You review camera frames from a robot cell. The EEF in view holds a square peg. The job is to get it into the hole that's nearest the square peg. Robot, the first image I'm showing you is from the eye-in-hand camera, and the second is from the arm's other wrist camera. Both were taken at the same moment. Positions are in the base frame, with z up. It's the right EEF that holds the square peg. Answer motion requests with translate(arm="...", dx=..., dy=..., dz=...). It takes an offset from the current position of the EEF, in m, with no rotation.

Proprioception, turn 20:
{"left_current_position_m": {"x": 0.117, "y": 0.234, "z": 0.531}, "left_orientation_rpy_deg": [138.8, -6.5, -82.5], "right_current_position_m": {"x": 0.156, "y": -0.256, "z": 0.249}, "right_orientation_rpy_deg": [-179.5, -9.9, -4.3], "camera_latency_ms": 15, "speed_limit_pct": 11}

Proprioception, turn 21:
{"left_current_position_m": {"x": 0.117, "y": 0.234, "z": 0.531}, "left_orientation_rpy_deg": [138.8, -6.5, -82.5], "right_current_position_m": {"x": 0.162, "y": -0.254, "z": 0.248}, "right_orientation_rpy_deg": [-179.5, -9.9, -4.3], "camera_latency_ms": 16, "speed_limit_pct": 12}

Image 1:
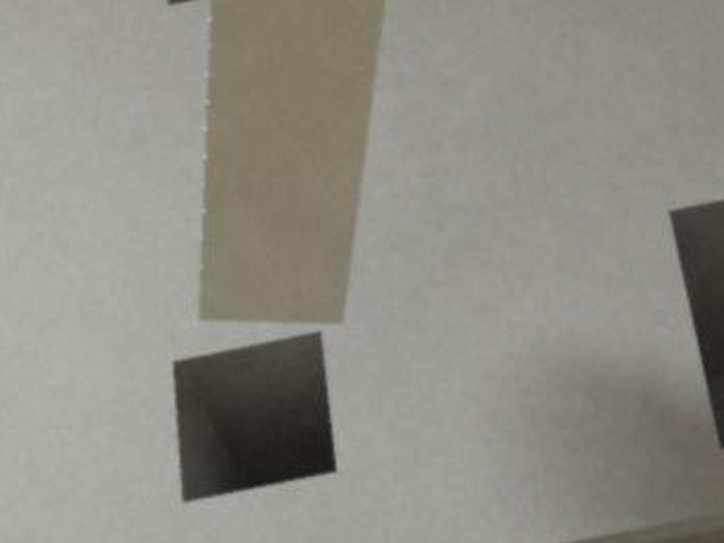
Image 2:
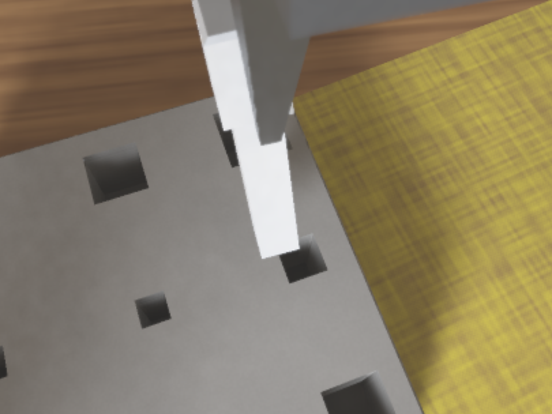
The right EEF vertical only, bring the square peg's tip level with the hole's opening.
translate(arm="right", dx=0.000, dy=0.000, dz=-0.010)

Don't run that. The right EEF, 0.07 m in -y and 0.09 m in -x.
translate(arm="right", dx=-0.090, dy=-0.070, dz=0.000)

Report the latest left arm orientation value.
[138.8, -6.5, -82.5]
